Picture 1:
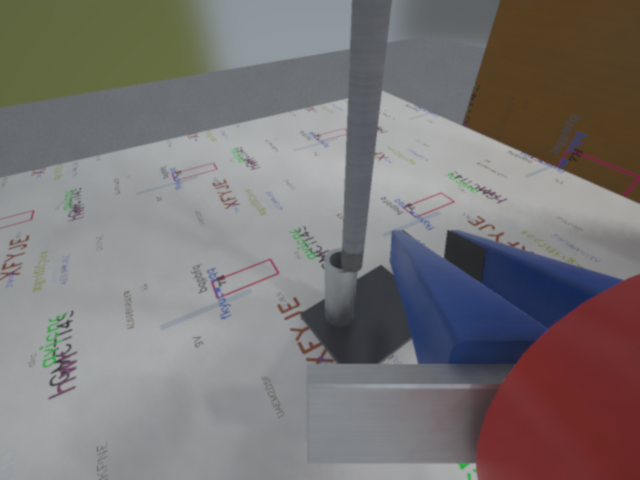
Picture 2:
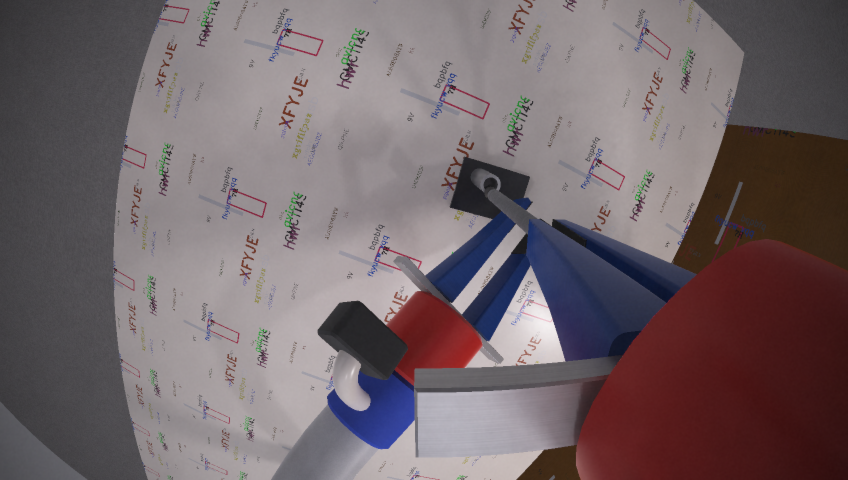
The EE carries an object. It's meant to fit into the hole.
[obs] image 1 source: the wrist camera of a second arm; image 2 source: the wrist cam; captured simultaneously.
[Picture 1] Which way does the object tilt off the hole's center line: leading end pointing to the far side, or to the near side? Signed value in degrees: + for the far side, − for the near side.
0
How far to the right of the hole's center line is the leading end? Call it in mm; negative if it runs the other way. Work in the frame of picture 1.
5.2
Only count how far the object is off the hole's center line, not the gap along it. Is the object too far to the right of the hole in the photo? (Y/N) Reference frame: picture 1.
Y
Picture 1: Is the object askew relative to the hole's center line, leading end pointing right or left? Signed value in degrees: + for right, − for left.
0
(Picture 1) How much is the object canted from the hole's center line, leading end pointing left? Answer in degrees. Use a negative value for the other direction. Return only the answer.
0
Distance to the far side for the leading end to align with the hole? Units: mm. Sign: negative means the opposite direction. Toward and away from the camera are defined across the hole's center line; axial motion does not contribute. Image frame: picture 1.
3.8
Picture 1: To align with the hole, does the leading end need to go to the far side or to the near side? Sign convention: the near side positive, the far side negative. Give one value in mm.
-3.8
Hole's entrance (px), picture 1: [341, 260]
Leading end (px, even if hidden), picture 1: [351, 266]
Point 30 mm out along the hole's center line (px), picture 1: [343, 210]
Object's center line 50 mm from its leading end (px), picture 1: [358, 173]
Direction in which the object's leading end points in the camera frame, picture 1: [0.03, 0.71, 0.70]
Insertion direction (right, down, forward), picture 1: [0.04, 0.71, 0.70]
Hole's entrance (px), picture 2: [490, 184]
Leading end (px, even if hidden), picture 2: [490, 192]
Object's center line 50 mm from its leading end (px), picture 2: [506, 205]
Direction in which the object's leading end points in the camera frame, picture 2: [-0.04, -0.30, 0.95]
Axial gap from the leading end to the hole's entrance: 0.2 mm
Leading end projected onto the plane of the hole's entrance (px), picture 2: [489, 192]
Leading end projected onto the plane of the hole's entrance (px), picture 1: [351, 266]
